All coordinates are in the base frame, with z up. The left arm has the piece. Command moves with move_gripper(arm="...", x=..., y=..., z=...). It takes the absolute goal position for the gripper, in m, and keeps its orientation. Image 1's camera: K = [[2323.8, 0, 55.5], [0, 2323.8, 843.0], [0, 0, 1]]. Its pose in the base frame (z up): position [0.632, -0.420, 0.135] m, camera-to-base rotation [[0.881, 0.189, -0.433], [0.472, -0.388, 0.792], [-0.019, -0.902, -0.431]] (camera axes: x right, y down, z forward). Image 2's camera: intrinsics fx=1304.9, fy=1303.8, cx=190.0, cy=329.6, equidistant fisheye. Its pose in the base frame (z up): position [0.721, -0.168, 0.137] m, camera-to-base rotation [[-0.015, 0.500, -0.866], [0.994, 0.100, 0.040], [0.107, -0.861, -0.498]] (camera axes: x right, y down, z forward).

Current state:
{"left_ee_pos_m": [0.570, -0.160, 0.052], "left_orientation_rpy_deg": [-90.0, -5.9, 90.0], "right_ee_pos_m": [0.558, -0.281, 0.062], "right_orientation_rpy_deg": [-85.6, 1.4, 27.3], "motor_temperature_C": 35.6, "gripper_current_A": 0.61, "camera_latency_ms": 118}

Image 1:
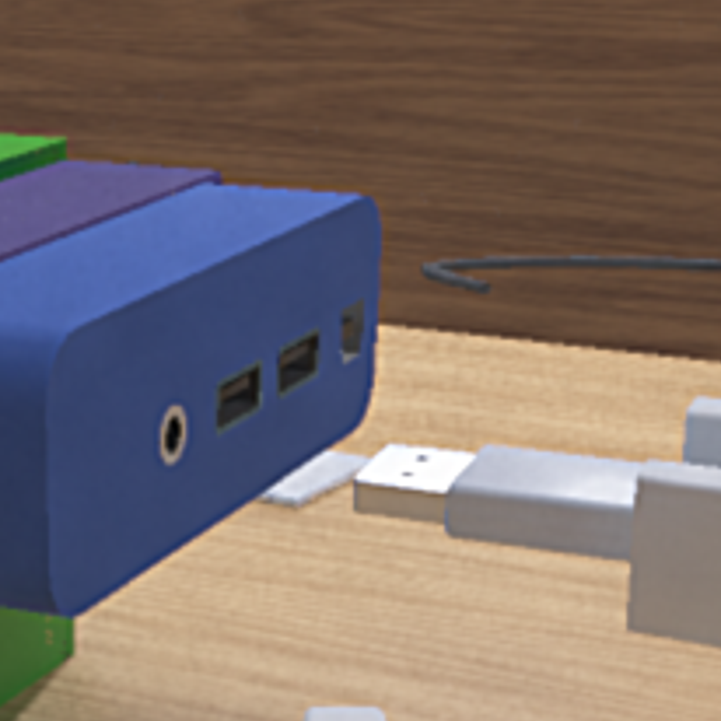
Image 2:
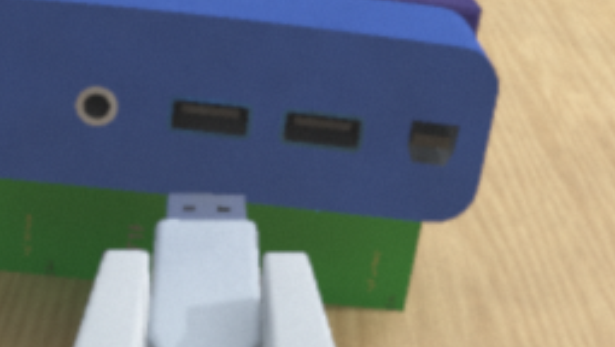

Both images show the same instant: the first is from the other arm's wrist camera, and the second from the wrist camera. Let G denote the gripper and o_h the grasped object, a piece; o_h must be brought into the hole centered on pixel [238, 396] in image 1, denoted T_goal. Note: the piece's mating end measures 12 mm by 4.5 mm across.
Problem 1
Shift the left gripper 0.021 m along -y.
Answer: move_gripper(arm="left", x=0.570, y=-0.181, z=0.052)
